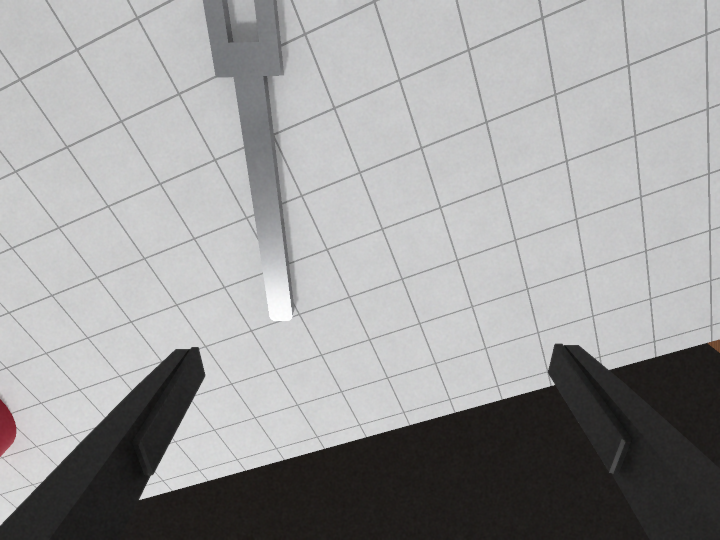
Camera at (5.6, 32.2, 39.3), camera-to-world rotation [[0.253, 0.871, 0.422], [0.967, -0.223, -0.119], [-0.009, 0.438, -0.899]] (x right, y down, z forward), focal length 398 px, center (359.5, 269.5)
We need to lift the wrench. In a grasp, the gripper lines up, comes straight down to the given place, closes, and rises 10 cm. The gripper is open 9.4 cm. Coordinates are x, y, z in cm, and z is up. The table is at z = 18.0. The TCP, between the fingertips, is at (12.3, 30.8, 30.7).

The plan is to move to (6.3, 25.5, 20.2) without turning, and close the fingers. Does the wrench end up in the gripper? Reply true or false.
false

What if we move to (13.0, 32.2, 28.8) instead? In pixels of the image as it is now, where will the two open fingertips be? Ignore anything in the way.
(272, 330) and (568, 327)

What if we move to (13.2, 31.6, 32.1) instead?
(227, 419) and (610, 416)

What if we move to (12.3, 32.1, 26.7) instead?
(275, 282) and (538, 278)
